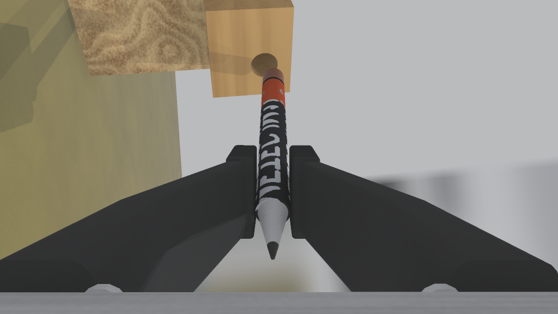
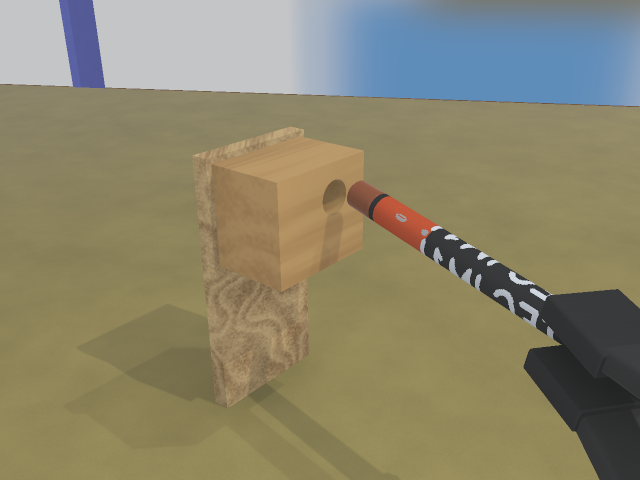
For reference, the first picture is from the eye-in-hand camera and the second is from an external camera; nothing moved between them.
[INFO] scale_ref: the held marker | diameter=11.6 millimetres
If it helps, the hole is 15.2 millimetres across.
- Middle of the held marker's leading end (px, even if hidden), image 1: x=273, y=77
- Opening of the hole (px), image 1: x=264, y=65
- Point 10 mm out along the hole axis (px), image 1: x=266, y=74
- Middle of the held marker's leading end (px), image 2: x=356, y=192
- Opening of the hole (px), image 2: x=334, y=197
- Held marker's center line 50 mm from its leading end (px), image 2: x=447, y=250
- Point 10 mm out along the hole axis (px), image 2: x=353, y=202
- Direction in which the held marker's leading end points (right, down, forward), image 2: [-0.61, -0.45, 0.65]
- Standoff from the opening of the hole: 0.96 cm
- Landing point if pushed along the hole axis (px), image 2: x=337, y=187
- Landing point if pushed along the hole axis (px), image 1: x=270, y=68
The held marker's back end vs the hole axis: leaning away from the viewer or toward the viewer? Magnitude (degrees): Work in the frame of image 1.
Toward, 13°
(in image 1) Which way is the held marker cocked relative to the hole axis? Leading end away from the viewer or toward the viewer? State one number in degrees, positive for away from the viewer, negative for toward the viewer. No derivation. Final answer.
+13
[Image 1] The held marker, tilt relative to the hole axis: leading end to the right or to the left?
Right
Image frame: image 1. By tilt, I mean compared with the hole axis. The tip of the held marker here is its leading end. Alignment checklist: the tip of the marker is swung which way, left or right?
right
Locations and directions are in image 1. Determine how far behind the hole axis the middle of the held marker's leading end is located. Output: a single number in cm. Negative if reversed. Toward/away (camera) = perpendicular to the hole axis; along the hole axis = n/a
+0.29
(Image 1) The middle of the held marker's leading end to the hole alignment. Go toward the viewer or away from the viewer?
Toward
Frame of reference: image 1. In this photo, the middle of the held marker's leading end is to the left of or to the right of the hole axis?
Right
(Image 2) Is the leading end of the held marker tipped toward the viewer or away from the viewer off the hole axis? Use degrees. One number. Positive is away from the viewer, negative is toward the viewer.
+7
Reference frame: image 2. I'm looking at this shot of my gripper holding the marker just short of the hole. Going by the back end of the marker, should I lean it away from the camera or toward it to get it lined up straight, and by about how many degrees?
Away from the camera, 7°
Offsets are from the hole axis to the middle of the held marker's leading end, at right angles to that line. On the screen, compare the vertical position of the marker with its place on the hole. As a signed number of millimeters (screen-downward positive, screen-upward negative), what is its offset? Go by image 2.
-4.2 mm
